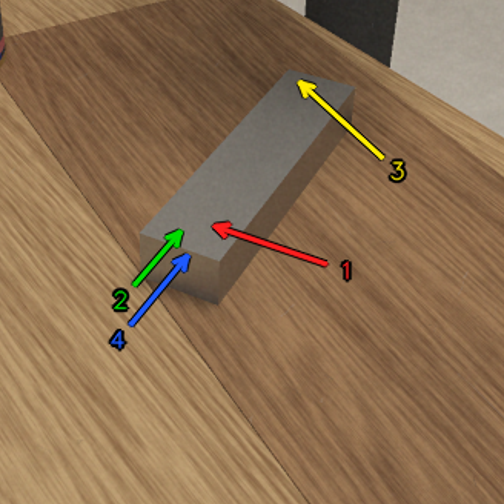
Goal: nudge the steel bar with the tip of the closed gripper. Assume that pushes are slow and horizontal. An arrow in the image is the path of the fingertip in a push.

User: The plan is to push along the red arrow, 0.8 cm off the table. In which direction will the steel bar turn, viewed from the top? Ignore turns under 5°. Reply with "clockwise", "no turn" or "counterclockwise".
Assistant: clockwise
